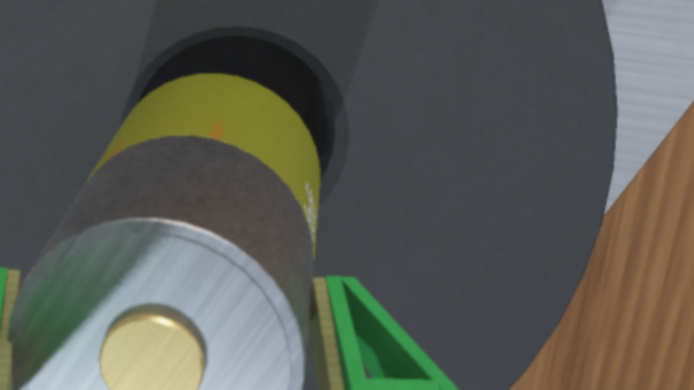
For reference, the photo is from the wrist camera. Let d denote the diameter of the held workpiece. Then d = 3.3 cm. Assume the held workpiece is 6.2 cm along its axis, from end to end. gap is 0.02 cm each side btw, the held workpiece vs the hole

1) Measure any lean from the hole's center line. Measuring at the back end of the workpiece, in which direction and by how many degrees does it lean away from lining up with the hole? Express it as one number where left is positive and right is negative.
+8°

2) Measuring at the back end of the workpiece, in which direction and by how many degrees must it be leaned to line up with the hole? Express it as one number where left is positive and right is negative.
-8°

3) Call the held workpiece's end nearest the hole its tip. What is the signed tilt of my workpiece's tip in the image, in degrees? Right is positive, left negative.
8°

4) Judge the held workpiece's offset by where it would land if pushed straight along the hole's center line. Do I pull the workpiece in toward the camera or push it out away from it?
Pull it in toward the camera, 2.8 mm.

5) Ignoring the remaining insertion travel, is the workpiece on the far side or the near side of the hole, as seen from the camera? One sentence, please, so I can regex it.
It is on the far side.

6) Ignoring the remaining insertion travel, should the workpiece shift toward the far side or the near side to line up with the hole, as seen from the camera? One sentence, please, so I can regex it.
It should shift toward the near side.

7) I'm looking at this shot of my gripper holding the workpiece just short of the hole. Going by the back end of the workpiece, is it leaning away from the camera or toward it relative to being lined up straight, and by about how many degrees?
Toward the camera, 2°

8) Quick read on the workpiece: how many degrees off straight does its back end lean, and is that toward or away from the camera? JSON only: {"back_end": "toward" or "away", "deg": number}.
{"back_end": "toward", "deg": 2}

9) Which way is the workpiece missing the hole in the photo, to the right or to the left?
It's missing it to the left.
